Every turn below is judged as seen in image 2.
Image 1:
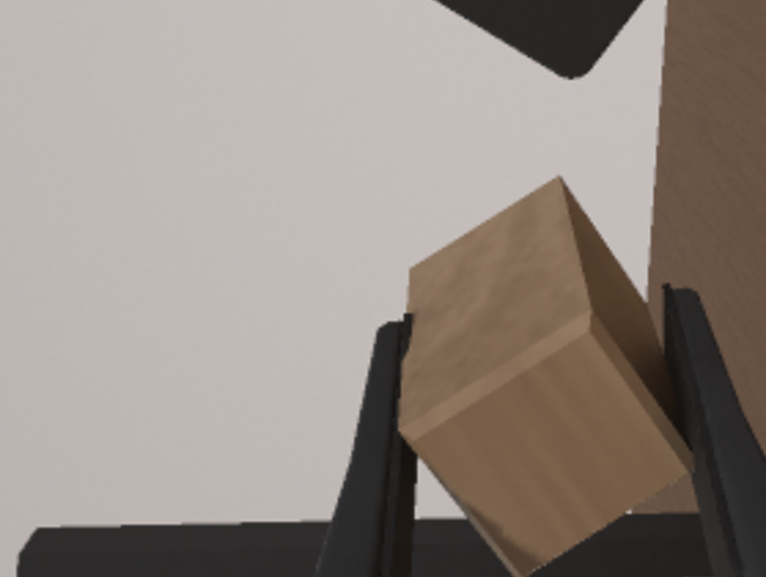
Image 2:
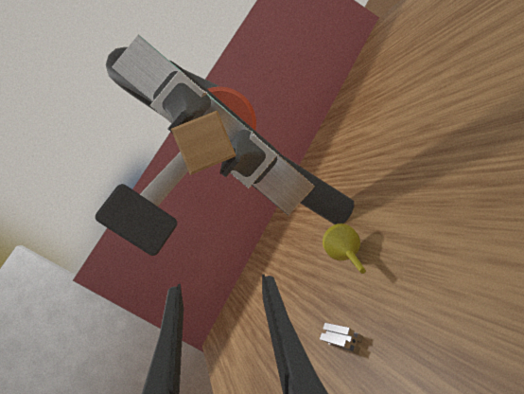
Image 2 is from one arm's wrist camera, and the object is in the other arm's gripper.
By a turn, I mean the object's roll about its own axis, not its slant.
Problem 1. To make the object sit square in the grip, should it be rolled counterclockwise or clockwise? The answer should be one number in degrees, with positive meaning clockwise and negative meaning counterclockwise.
-27

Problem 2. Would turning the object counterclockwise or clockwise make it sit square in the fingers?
Counterclockwise
